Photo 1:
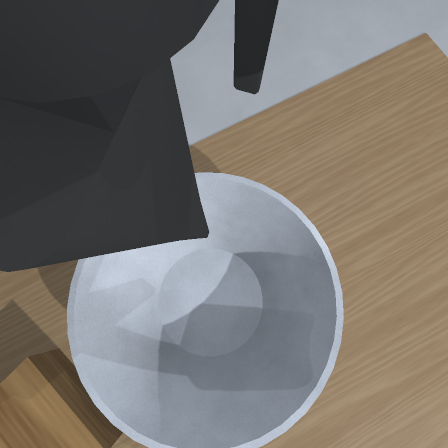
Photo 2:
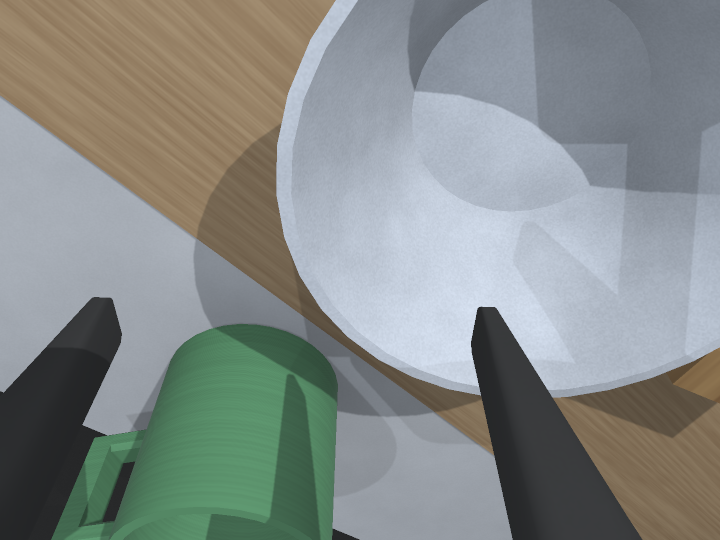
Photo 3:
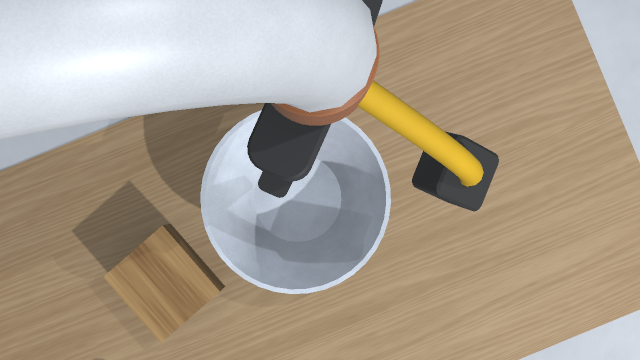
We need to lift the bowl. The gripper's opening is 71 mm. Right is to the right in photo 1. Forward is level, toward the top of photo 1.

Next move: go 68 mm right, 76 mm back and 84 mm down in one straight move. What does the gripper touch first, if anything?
The bowl
